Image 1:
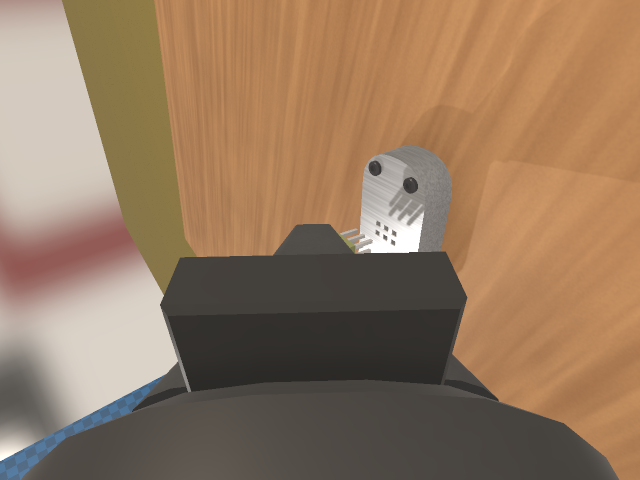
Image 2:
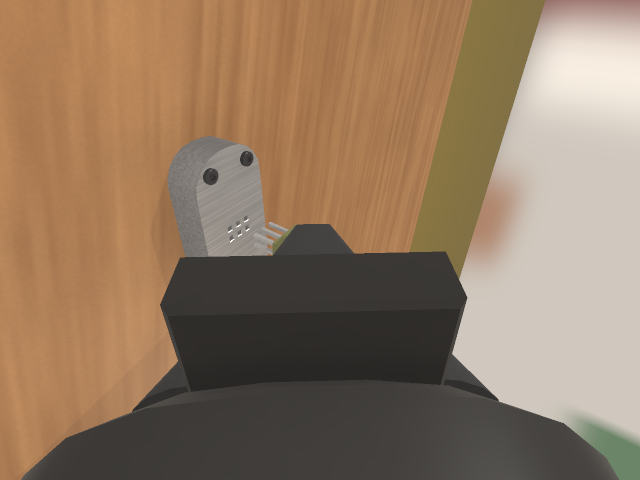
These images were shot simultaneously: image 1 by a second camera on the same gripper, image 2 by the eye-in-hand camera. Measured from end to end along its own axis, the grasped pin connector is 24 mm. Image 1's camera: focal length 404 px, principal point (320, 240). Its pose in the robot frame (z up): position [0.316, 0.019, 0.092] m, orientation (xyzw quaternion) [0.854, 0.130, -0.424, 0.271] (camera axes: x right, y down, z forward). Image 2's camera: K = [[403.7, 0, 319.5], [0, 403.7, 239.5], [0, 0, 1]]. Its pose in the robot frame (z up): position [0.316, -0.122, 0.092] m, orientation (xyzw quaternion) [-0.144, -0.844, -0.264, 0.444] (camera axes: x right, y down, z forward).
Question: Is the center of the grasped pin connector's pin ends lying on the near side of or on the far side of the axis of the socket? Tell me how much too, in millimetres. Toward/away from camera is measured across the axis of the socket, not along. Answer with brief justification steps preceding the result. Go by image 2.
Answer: Image 2: tip at (262, 233), socket at (239, 228)
Image 1: tip at (363, 240), socket at (385, 233)
Let g be the gap along the axis, d the offset away from image 2's camera, and s the offset downward in image 2
s ≈ -1.1 mm
In image 2 it looks 7.0 mm out along the axis: 0.78 g + 0.63 d = 7.0
In image 1 it looks -1.0 mm across the axis (down is positive): -1.0 d - 0.03 s = -1.0
Solving: g = 8.1 mm, d = 1.0 mm
Answer: 1.0 mm to the far side
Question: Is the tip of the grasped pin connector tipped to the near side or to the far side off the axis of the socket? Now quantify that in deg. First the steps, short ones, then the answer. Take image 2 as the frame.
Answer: If it were straight, the grasped pin connector would be seen about 54° from end-on
It's seen about 60° from end-on
Its tail end leans 60 - 54 = 6° to the far side, so its tip points to the near side
Answer: 6° to the near side
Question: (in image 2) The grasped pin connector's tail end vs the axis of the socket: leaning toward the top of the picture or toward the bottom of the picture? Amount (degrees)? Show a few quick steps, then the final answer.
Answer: Tip at (262, 233)
10 mm back along its center line: (289, 246)
If it were straight, that would be at (288, 244)
The difference has a component of 1.3 px toward the bottom of the picture
At about 3.41 px/mm, that's 1.3 / 3.41 = 0.4 mm
Its tail end leans asin(0.4 / 10) = 2° that way, so its tip points toward the top of the picture
Answer: 2° down
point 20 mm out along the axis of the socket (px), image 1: (336, 256)
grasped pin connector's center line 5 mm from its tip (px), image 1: (350, 244)
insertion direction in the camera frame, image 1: [0.80, -0.35, 0.49]
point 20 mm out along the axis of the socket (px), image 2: (290, 249)
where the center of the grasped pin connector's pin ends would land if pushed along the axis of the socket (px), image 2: (242, 225)
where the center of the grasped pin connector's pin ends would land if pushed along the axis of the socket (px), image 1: (382, 231)
